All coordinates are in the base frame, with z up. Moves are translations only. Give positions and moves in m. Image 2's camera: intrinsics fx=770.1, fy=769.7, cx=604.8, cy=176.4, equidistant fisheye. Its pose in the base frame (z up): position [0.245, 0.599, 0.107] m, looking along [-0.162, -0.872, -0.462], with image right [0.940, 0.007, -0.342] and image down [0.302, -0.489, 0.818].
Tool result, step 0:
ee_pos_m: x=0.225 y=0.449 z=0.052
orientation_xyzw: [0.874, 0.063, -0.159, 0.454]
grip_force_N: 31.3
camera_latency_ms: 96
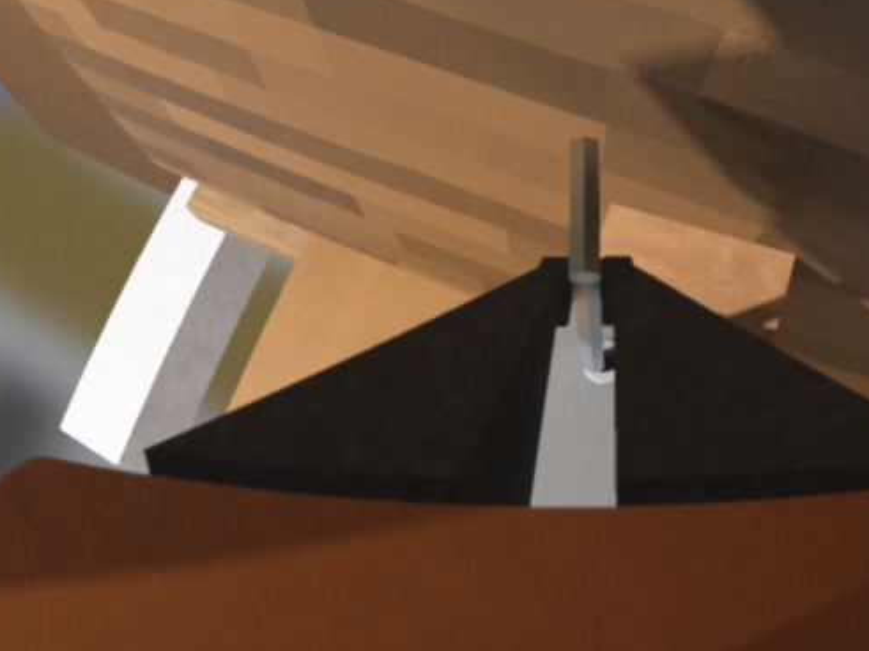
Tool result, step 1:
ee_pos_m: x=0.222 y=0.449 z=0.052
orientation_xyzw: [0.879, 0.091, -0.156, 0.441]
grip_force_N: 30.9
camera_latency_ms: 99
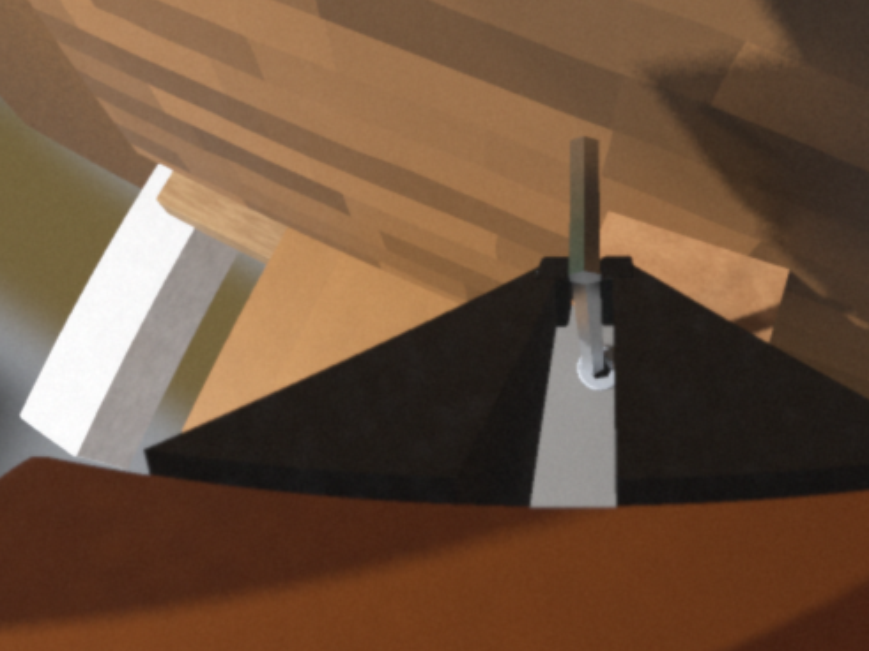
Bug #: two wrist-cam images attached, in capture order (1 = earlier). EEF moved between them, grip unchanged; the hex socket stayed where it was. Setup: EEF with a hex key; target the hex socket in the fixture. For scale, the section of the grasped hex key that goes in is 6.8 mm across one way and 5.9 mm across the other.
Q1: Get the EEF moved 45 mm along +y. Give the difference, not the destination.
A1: x=0.000 y=0.045 z=0.000
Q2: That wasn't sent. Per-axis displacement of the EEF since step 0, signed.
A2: x=-0.003 y=0.000 z=0.000
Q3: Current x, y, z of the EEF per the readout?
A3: x=0.222 y=0.449 z=0.052
